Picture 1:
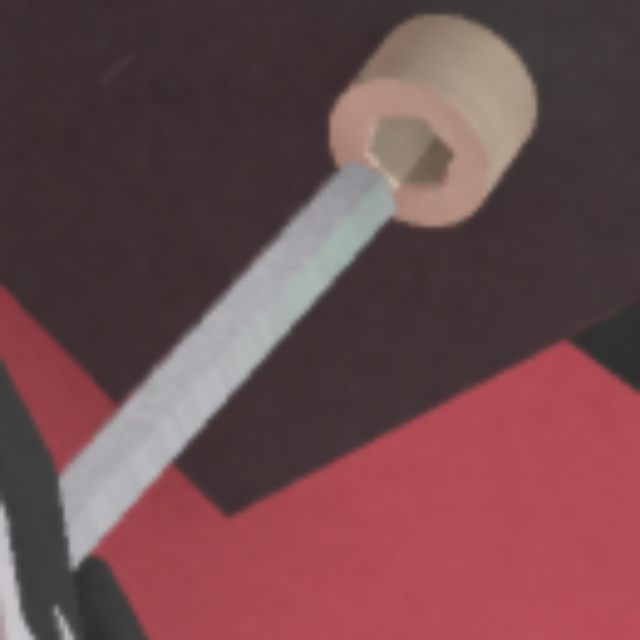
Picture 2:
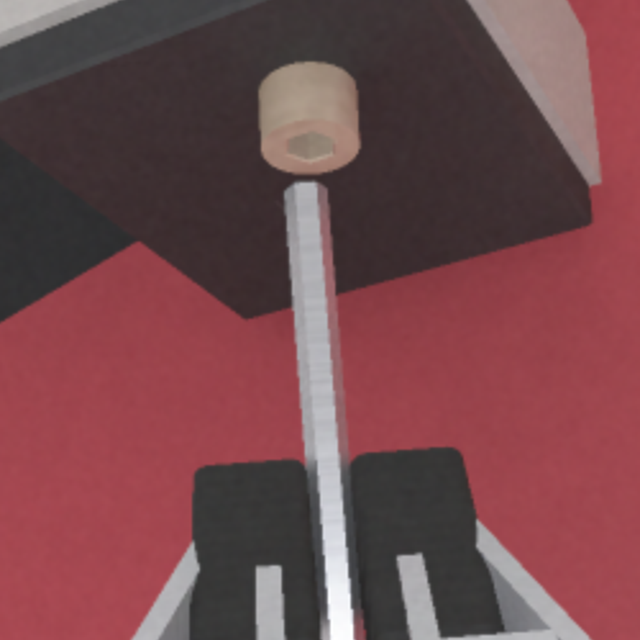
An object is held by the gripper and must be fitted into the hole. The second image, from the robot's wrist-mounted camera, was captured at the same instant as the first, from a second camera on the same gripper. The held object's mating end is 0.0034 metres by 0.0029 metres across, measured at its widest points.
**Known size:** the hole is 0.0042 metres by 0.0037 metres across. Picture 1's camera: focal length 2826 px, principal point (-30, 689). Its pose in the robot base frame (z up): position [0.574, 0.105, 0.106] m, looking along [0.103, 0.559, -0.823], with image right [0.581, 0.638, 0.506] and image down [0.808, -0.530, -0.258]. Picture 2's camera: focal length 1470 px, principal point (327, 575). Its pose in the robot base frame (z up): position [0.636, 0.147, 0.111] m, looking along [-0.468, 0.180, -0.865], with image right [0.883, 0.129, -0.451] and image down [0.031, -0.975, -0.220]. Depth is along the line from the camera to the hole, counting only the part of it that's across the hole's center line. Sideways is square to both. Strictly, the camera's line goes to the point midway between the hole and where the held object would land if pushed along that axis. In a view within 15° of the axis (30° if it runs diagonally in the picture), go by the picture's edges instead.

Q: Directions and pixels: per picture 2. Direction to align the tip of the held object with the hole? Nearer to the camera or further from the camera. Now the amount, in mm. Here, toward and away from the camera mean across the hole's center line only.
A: 0.2 mm nearer
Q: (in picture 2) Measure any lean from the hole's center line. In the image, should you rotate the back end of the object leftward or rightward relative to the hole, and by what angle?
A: Leftward, 2°
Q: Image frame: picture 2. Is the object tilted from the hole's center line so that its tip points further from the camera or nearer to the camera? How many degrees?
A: 9 degrees nearer
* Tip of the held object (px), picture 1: (367, 187)
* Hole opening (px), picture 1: (408, 153)
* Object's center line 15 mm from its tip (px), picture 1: (168, 406)
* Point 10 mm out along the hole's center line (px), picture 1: (308, 289)
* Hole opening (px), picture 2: (310, 147)
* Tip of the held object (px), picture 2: (305, 187)
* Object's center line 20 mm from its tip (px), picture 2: (325, 435)
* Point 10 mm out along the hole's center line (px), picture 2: (316, 261)
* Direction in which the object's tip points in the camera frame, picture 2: [-0.08, -0.99, 0.11]
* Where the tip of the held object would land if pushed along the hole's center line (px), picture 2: (303, 149)
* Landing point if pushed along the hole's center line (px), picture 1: (400, 143)
